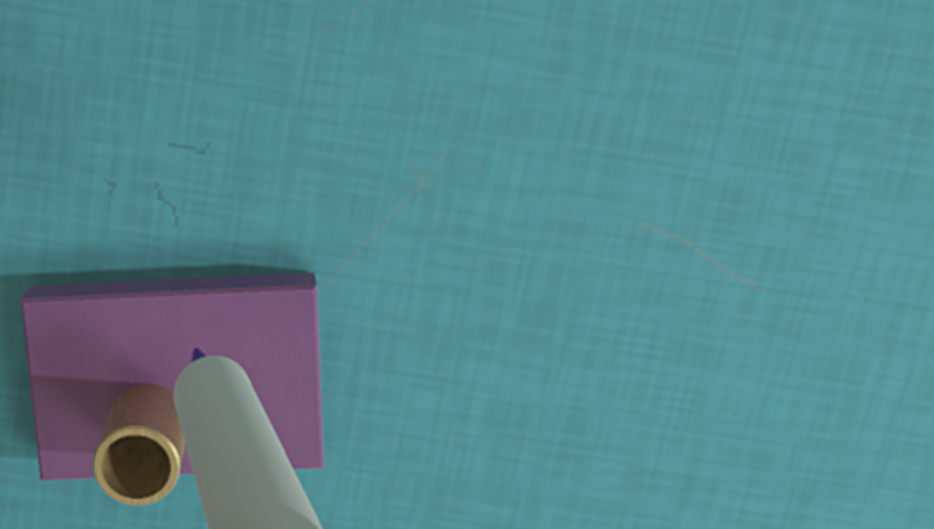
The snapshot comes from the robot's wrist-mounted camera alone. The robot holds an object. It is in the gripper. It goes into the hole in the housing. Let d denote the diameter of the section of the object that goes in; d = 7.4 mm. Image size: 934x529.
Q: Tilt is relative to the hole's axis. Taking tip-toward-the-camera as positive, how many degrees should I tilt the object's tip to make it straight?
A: 3 degrees
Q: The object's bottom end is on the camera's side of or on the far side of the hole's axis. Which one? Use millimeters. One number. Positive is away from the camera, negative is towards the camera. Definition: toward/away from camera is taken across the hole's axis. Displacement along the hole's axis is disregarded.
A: -26.7
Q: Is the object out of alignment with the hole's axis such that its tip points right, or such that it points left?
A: left
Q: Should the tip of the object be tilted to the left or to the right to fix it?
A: The tip should be tilted to the right.
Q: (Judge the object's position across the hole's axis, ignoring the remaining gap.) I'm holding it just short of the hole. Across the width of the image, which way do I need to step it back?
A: To the left.
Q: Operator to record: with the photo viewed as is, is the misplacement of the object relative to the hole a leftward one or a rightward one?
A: Rightward
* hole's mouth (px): [136, 467]
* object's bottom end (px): [196, 351]
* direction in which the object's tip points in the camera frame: [-0.21, -0.20, 0.96]
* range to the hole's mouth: 18.4 cm
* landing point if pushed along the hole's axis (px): [197, 348]
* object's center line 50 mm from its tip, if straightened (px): [166, 491]
